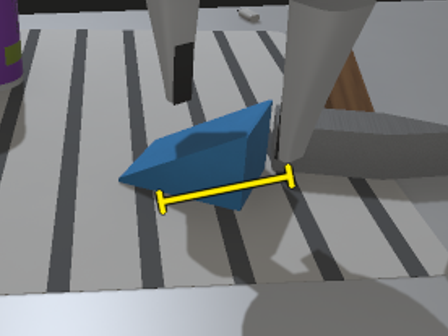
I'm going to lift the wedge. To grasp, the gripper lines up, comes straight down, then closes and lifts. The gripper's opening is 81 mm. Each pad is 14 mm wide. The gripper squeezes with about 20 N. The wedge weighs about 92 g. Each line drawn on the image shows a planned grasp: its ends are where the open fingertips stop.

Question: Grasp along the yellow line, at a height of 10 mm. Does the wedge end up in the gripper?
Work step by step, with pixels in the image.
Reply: Open fingertips: [161, 202] and [289, 176]
Way in: clear.
The fingers overlap it by 36 mm from their tips.
They meet a corner or a slope.
That's too steep for friction to hold.
Answer: No.
